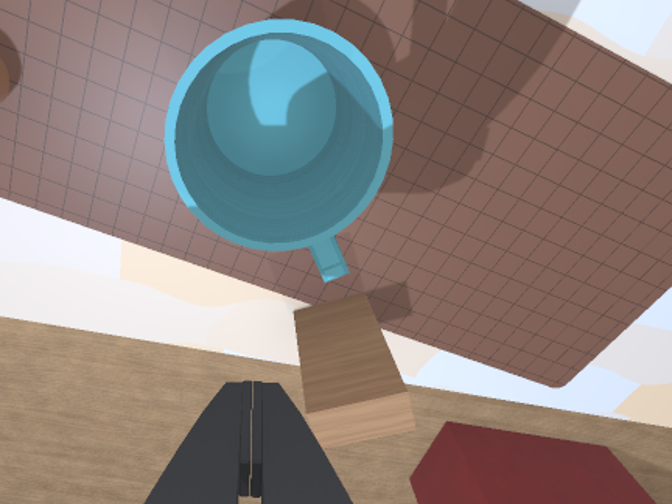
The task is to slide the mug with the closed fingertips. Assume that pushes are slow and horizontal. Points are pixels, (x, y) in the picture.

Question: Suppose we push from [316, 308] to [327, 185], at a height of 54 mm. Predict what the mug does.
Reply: It slides, and turns counterclockwise by about 20° (seen from above).
